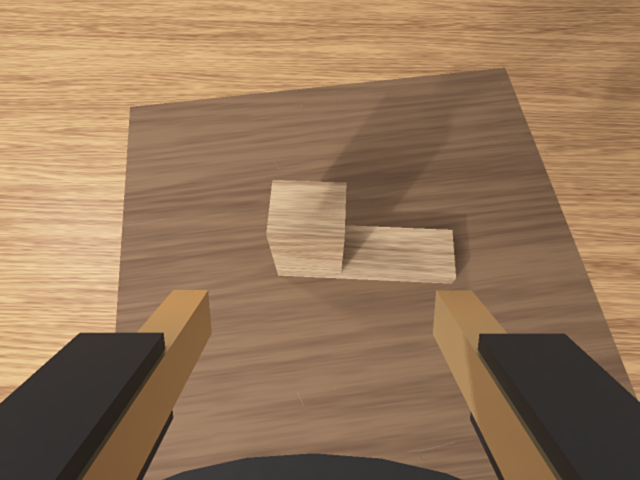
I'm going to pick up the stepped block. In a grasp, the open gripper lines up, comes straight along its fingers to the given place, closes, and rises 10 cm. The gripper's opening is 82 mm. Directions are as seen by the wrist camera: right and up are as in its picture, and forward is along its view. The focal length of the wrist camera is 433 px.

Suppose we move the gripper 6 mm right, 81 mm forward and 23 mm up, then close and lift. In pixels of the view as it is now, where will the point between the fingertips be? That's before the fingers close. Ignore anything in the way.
[331, 245]

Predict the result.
It's held firmly, and lifts cleanly.
